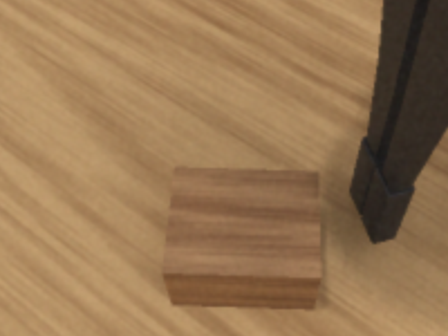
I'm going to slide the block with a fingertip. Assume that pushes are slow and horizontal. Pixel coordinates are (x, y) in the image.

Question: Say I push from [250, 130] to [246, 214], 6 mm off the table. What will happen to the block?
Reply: It slides along with almost no turn.

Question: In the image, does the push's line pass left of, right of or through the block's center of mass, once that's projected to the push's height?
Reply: Through it

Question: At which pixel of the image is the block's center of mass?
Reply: [244, 238]
